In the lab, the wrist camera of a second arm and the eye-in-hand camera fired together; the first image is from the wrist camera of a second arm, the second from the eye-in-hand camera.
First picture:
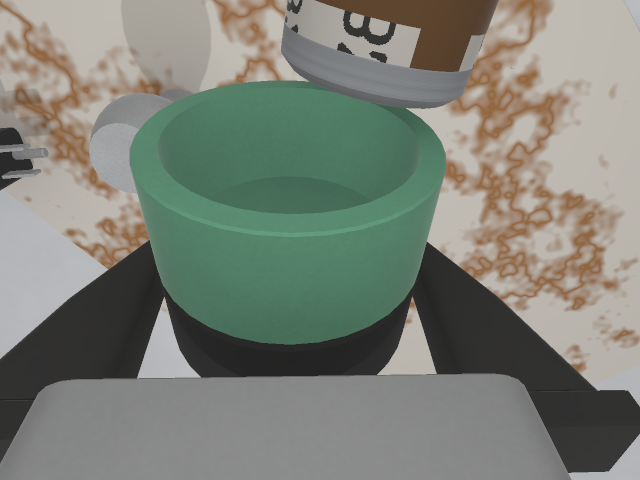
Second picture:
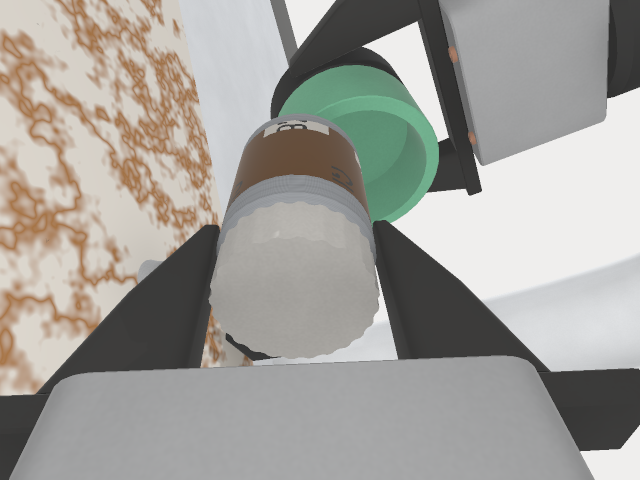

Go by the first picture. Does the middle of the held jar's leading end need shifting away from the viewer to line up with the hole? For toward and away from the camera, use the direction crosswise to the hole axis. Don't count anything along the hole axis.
no
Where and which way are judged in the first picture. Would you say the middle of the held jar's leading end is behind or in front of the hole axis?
behind
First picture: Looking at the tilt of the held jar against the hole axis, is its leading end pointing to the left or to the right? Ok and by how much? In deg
8° left
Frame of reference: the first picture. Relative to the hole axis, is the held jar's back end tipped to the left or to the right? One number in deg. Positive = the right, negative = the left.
8
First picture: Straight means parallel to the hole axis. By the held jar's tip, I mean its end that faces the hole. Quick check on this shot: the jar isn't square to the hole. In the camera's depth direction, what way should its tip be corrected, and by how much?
Away from the camera, 5°
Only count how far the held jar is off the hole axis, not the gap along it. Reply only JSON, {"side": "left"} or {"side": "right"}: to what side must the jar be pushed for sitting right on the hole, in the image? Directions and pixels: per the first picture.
{"side": "left"}
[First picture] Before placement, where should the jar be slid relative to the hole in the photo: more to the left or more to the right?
It should be slid more to the left.
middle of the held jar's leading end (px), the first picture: (370, 77)
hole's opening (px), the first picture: (291, 136)
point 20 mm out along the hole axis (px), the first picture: (292, 14)
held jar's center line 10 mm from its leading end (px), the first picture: (383, 23)
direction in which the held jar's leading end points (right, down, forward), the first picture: [-0.19, 0.80, 0.57]
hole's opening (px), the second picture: (360, 173)
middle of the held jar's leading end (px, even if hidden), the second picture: (300, 167)
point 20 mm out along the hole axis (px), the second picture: (373, 210)
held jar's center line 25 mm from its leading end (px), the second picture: (298, 212)
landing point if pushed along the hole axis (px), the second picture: (298, 158)
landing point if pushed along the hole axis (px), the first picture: (367, 103)
